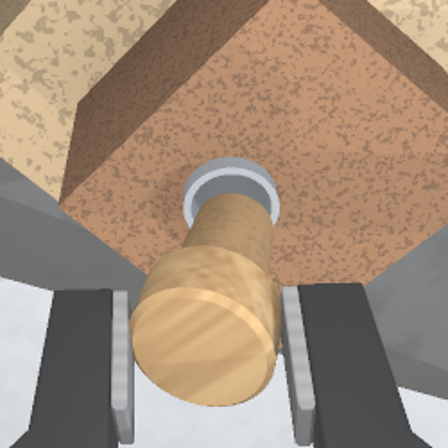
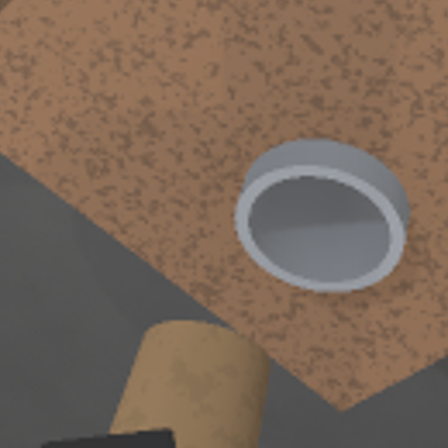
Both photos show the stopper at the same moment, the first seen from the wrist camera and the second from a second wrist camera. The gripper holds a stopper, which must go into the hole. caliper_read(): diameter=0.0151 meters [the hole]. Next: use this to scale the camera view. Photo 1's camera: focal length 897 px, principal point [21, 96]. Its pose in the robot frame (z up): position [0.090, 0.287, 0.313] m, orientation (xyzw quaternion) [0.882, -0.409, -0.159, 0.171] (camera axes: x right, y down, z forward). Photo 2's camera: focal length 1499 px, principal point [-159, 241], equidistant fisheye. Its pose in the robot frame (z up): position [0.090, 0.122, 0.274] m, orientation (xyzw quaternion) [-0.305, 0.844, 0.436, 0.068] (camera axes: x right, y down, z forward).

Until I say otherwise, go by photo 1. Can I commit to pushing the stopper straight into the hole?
No. Swing the stopper's tail end 13 degrees right, pivoting on its tip. Shift the stopper 0.008 m away from the camera. Then slide it straight in.
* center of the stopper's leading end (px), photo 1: [234, 225]
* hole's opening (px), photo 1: [231, 208]
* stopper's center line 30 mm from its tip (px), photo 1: [201, 340]
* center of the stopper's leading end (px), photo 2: [206, 354]
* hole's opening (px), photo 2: [319, 231]
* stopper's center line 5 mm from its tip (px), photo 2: [194, 400]
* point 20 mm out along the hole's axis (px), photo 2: [282, 378]
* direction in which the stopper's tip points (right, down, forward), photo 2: [0.33, -0.83, 0.45]
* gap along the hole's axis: 0.018 m
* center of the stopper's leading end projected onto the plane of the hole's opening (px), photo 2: [244, 227]
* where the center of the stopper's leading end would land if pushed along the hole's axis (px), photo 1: [227, 172]
